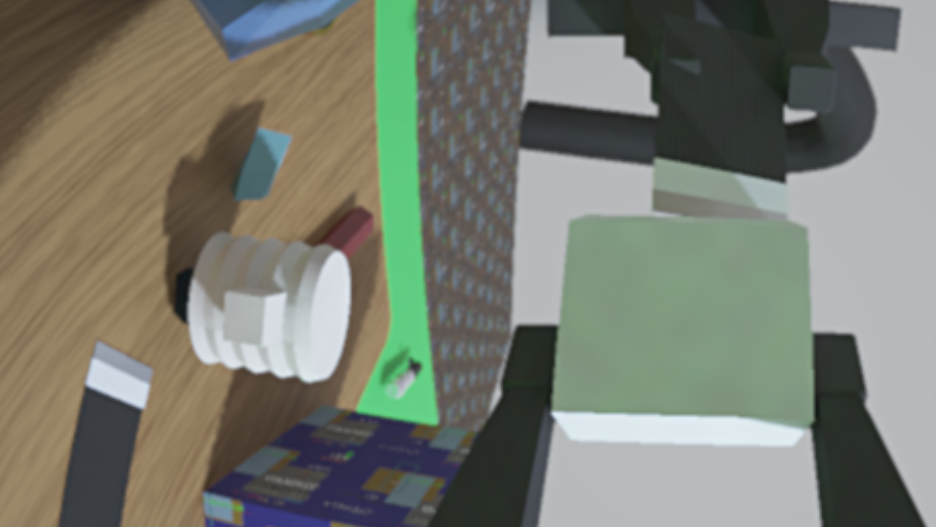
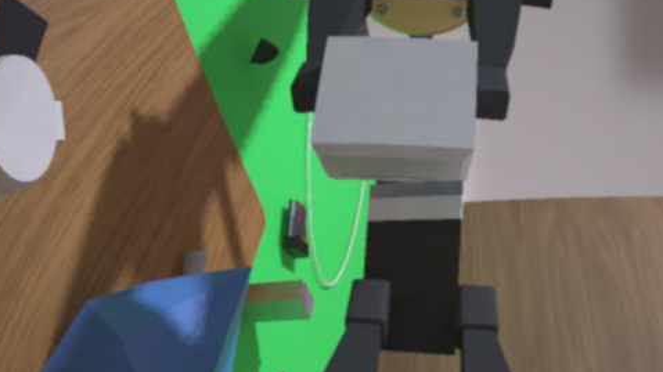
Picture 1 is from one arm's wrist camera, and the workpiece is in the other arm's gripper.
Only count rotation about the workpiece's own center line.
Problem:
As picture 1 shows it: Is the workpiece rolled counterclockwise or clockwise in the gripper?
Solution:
clockwise
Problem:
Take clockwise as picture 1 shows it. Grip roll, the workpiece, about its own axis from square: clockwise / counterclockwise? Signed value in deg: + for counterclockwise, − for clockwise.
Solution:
-19
